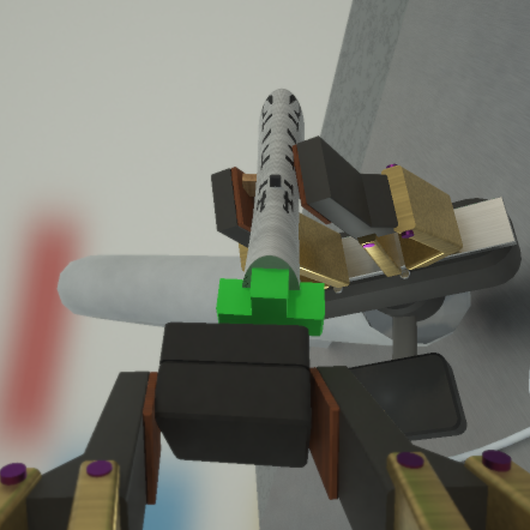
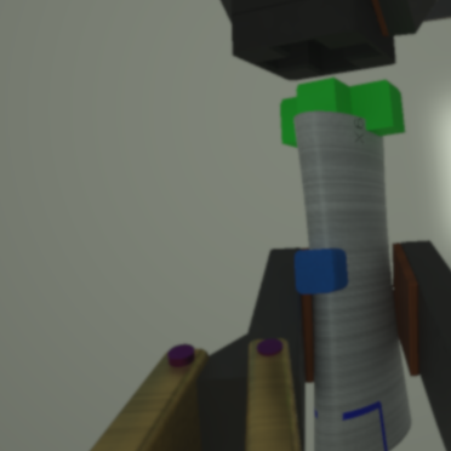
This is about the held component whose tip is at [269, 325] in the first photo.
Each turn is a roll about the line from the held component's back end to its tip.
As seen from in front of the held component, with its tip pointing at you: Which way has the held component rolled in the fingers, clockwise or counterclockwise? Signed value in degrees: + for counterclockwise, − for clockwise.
-26
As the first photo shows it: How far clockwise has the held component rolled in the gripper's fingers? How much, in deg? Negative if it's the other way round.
26
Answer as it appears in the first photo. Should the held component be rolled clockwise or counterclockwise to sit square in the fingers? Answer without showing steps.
Counterclockwise
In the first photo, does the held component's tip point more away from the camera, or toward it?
Toward
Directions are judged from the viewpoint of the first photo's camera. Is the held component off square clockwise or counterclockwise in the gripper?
Clockwise
